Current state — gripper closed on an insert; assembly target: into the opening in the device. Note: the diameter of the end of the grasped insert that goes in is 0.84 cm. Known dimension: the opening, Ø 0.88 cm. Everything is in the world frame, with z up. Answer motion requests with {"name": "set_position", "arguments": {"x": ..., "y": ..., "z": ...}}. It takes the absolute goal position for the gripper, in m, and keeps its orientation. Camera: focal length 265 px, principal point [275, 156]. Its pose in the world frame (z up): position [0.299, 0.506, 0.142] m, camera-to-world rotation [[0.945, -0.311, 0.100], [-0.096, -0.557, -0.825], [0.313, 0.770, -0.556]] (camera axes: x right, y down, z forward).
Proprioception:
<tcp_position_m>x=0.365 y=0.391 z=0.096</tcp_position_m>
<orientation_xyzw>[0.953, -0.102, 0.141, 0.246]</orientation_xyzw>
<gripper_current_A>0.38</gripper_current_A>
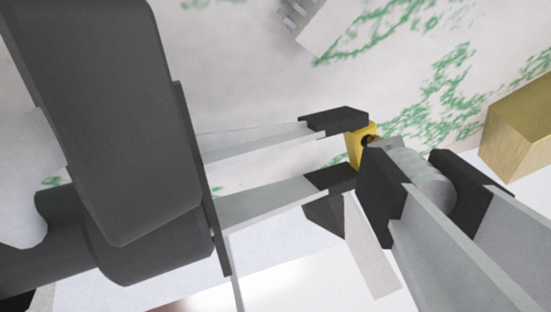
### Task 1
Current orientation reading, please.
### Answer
[0.953, -0.102, 0.141, 0.246]
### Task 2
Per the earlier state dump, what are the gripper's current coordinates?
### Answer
x=0.365 y=0.391 z=0.096
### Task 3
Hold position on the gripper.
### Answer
{"name": "set_position", "arguments": {"x": 0.365, "y": 0.391, "z": 0.096}}
